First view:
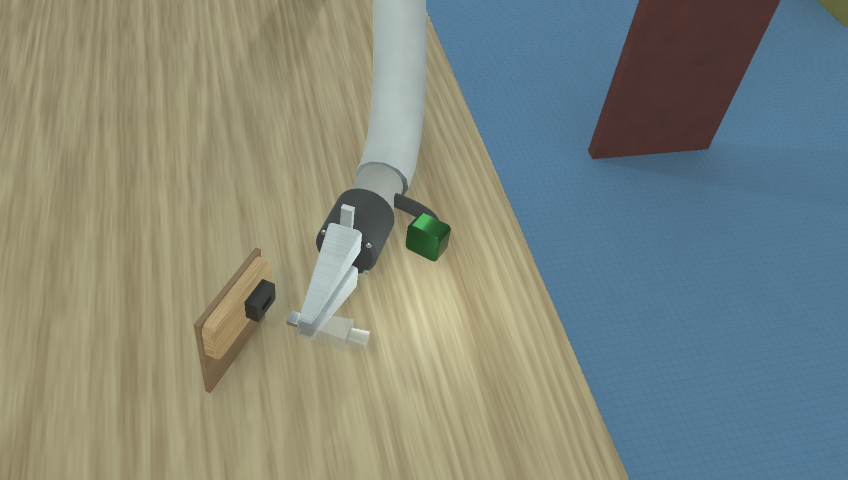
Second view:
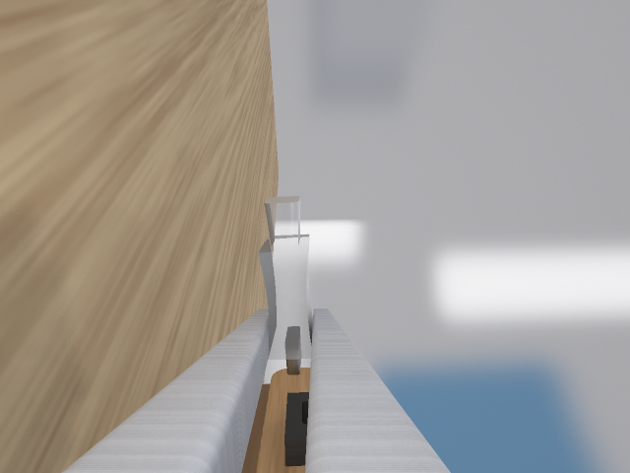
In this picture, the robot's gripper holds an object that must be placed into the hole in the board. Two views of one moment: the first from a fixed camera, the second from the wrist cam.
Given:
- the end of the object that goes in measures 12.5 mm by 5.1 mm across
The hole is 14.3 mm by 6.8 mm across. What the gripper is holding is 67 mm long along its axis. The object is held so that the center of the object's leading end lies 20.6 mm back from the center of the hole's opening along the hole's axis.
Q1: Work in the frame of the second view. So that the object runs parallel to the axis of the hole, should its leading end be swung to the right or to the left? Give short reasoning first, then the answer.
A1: Leading end at [294, 364]
50 mm back along its center line: [286, 246]
If it were straight, that would be at [292, 242]
The difference has a component of 5.2 px to the left
At about 2.67 px/mm, that's 5.2 / 2.67 = 1.9 mm
Its back end leans asin(1.9 / 50) = 2° that way, so its leading end points to the right
So: left

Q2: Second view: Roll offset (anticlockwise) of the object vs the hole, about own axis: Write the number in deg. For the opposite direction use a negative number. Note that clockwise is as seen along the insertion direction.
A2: -4

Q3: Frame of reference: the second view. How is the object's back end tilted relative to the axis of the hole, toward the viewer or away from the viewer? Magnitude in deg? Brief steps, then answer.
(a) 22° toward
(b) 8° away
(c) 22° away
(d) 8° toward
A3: If it were straight, the object would be seen about 62° from end-on
It's seen about 54° from end-on
Its back end leans 62 - 54 = 8° toward the viewer, so its leading end points away from the viewer
So: d

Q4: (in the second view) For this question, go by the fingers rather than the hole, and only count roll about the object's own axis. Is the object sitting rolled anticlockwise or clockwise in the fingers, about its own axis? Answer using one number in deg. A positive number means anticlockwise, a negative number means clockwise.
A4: 0

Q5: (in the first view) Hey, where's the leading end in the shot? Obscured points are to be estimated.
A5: [289, 317]

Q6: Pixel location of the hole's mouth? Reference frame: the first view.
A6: [266, 303]

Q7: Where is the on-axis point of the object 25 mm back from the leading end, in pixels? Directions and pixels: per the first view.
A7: [317, 326]

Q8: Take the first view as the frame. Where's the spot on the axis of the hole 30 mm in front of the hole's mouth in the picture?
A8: [299, 316]

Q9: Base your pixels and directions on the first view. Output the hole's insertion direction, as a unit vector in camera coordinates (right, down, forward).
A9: [-0.91, -0.35, 0.20]

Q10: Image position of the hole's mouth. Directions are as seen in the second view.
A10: [310, 411]

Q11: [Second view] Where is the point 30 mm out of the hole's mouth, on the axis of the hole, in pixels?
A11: [309, 342]

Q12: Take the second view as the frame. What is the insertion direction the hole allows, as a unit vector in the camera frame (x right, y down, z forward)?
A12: [0.01, 0.99, 0.12]

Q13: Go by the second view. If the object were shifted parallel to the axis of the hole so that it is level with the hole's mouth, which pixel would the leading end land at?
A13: [295, 412]

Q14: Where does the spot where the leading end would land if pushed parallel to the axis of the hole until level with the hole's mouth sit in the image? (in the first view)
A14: [266, 307]
